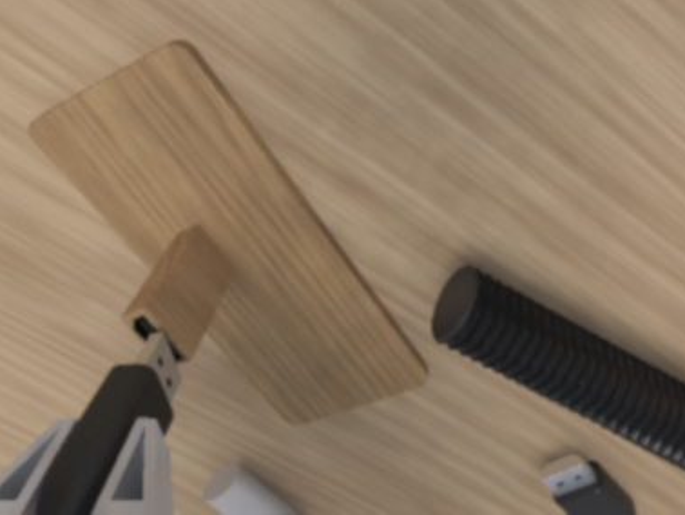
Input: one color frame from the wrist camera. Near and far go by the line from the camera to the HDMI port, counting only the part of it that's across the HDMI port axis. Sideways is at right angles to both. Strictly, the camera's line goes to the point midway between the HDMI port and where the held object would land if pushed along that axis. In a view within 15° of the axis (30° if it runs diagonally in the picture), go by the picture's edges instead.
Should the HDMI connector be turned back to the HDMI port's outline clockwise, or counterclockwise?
counterclockwise

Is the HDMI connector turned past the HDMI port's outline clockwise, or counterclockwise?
clockwise

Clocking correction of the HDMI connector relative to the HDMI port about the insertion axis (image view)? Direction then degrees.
CCW 21 deg

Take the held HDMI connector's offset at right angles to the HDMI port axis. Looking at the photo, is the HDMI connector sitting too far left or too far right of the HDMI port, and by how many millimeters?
Too far right, 3 mm

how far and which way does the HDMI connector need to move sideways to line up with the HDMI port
3 mm left

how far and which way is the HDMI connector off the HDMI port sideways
3 mm right
